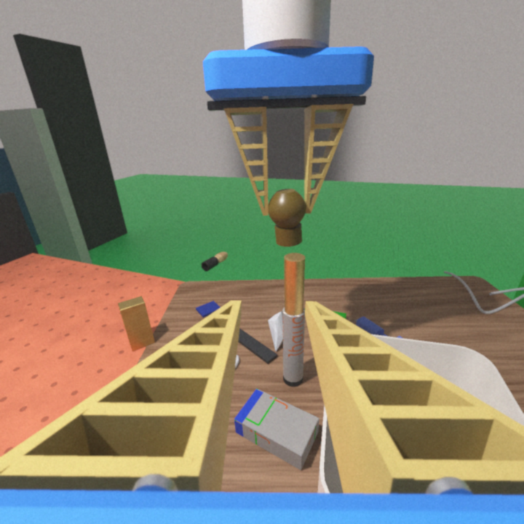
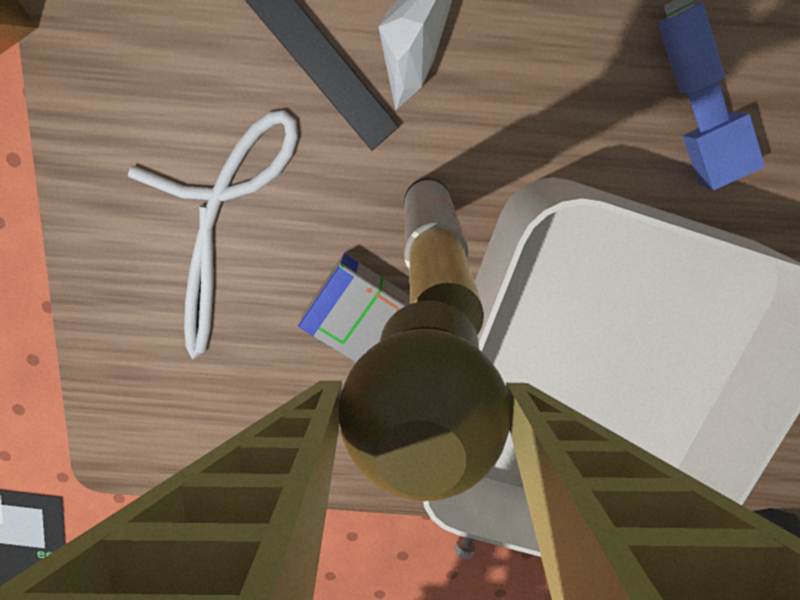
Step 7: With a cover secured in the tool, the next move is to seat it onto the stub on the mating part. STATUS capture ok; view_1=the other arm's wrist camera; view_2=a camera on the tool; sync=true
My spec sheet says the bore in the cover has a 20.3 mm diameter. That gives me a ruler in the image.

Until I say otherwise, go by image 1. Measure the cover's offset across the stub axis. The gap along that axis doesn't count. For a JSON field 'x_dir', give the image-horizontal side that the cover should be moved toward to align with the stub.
right
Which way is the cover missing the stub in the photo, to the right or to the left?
It's missing it to the left.
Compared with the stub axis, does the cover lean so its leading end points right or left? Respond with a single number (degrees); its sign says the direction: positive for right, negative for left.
4
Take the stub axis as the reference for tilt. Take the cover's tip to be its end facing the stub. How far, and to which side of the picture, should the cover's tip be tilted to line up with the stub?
4° to the left
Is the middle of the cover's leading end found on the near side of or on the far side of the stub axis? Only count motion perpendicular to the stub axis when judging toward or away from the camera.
near side
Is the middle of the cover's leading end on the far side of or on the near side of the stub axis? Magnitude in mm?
1.7 mm to the near side
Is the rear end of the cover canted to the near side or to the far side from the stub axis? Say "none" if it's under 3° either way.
none
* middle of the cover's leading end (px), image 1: x=289, y=241
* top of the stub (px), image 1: x=294, y=257
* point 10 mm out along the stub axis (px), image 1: x=294, y=247
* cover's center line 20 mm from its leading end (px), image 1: x=287, y=220
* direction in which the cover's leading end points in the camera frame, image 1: [0.10, 0.89, 0.44]
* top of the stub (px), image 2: x=447, y=317
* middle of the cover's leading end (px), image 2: x=429, y=346
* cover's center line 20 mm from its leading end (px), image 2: x=426, y=387
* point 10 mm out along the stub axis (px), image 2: x=449, y=332
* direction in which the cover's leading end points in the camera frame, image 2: [0.08, -0.35, 0.93]
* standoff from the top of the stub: 16.4 mm
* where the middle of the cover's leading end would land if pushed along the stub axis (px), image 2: x=426, y=320
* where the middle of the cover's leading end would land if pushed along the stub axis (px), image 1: x=289, y=257
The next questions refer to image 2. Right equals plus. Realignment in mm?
5.4 mm
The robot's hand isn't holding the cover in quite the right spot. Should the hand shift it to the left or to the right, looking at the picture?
It should shift it to the right.
